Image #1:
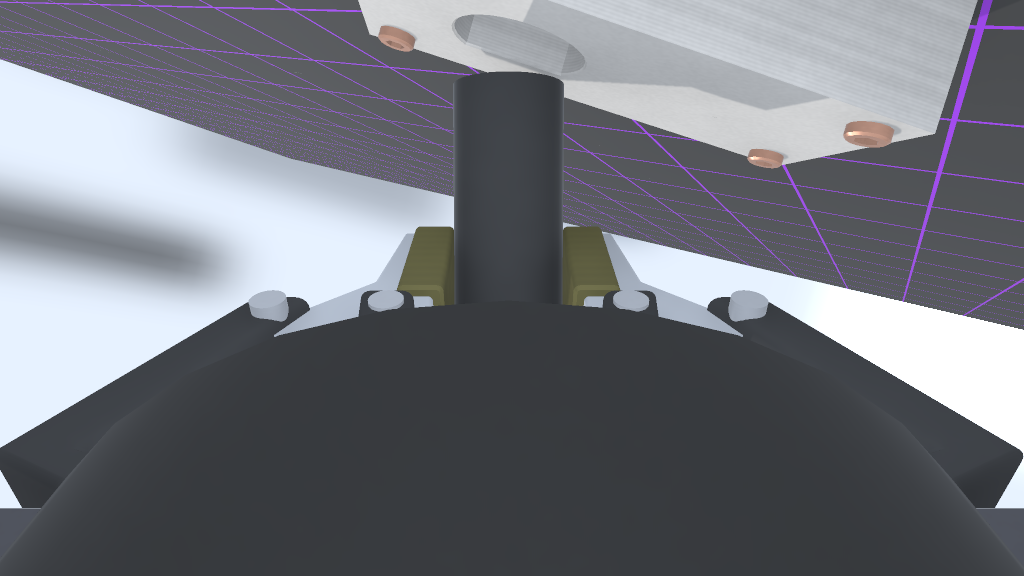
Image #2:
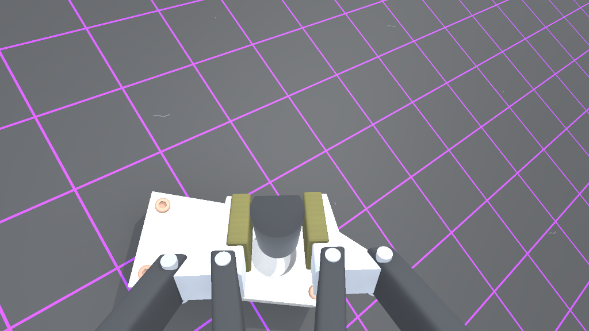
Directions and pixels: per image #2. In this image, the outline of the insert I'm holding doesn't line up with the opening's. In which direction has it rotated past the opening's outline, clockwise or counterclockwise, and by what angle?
Counterclockwise, 6.6°.
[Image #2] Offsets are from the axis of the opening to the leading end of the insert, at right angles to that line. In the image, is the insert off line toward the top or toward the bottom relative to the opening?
Toward the top
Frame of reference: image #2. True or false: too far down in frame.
False
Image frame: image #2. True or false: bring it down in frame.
True
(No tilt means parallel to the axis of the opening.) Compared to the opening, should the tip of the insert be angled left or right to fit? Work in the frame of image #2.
Left.
